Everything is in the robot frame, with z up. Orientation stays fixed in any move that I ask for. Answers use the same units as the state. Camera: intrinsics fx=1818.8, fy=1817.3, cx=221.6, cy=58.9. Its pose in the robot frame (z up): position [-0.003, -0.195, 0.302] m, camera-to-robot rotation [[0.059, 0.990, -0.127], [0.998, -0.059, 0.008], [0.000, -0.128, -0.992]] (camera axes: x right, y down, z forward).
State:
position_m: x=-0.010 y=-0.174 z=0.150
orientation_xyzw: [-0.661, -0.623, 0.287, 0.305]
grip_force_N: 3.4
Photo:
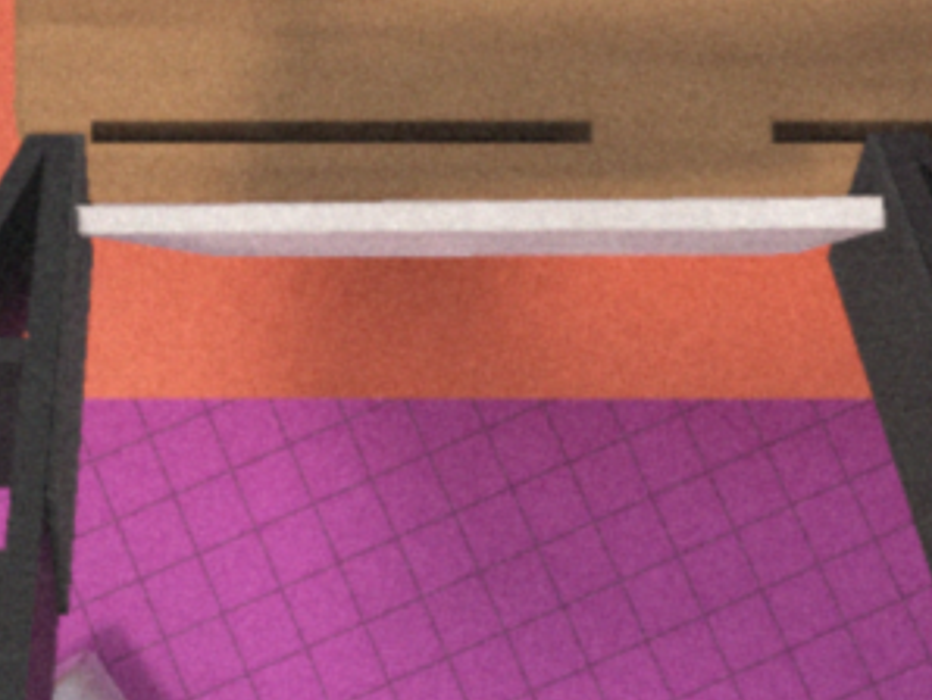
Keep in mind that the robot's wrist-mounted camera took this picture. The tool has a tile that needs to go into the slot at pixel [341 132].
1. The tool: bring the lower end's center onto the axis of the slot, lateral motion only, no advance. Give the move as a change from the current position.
x=-0.015 y=-0.014 z=0.000
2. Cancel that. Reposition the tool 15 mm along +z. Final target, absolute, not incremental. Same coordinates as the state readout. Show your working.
Now at x=-0.010 y=-0.174 z=0.150
Move by x=0.000 y=0.000 z=0.015
x: -0.010 + 0.000 = -0.010
y: -0.174 + 0.000 = -0.174
z: 0.150 + 0.015 = 0.165
Answer: x=-0.010 y=-0.174 z=0.165
